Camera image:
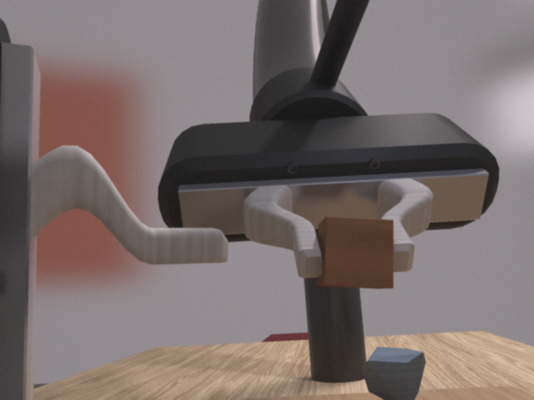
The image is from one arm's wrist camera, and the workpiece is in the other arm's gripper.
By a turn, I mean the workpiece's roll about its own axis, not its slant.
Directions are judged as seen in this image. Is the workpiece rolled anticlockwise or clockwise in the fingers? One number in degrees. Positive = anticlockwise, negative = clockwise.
-6
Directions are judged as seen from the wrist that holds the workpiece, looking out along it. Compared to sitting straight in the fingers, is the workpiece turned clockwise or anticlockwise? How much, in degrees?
Anticlockwise, 6°
